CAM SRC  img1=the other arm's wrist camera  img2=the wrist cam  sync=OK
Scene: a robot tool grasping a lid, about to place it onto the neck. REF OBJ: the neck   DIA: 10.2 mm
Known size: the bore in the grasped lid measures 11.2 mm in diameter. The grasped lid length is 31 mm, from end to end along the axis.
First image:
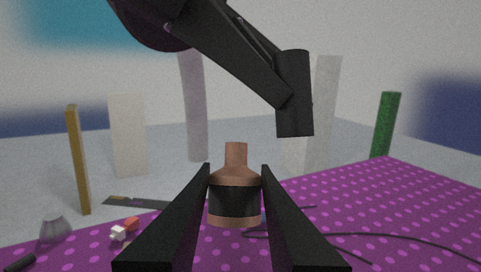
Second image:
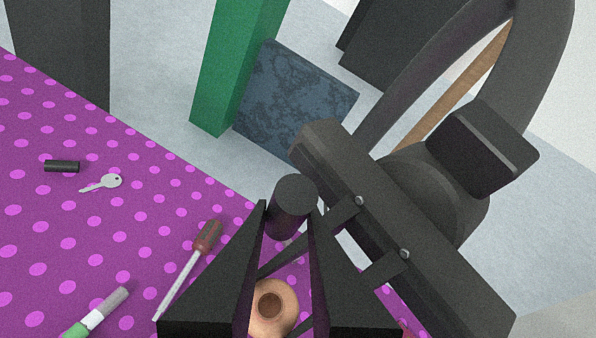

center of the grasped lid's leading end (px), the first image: [295, 137]
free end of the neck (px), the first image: [236, 142]
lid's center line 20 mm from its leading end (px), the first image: [291, 84]
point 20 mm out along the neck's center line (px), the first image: [237, 99]
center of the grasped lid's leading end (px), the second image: [280, 223]
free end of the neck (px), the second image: [269, 305]
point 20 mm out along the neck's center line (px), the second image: [269, 299]
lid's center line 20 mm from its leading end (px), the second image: [289, 206]
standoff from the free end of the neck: 1 mm
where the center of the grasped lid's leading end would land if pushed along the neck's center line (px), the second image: [280, 224]
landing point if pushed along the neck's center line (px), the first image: [295, 140]
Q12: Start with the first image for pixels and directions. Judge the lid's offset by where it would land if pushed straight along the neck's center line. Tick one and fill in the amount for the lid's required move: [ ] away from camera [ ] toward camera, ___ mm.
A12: Away from camera, 17 mm
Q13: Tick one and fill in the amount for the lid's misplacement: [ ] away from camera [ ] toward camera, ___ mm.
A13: Toward camera, 17 mm
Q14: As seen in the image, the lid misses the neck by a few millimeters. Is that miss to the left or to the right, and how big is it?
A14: To the right, 24 mm
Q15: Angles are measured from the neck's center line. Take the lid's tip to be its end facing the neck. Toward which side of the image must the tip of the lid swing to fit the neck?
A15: Left
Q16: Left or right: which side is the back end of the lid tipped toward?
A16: Left
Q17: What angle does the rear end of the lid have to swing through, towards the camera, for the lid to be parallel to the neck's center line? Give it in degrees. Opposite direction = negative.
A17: -7
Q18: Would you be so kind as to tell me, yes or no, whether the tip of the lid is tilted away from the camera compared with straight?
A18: Yes
